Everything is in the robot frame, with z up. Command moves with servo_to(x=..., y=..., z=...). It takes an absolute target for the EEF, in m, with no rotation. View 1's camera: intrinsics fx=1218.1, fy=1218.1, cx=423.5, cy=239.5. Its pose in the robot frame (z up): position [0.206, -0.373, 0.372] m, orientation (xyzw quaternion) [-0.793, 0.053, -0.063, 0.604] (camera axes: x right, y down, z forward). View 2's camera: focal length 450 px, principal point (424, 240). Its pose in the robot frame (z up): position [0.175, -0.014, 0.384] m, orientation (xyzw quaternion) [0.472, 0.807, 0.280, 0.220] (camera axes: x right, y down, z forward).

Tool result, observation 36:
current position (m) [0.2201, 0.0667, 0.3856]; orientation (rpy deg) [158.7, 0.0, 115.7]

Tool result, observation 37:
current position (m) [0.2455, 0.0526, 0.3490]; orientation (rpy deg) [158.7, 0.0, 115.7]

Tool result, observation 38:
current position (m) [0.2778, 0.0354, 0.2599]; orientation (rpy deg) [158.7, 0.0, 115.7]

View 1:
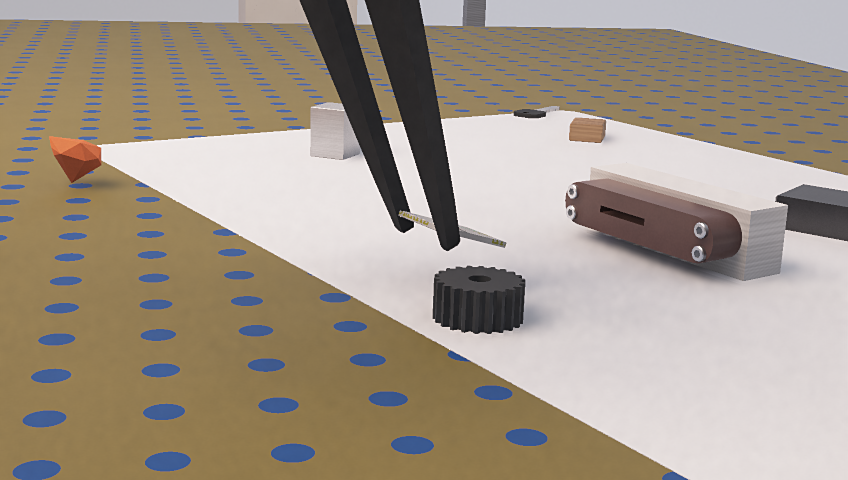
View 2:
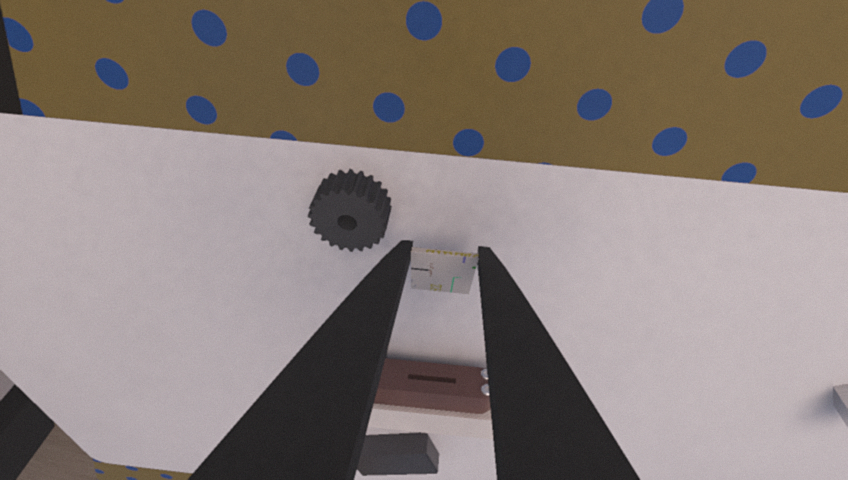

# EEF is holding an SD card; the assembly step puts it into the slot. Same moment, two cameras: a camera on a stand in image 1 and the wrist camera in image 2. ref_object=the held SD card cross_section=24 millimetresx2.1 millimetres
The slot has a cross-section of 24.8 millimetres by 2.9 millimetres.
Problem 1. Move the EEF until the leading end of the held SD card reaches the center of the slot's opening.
servo_to(x=0.3387, y=0.0641, z=0.2606)
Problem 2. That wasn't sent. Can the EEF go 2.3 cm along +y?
servo_to(x=0.2778, y=0.0584, z=0.2599)
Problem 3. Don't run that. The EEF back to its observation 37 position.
servo_to(x=0.2455, y=0.0526, z=0.3490)
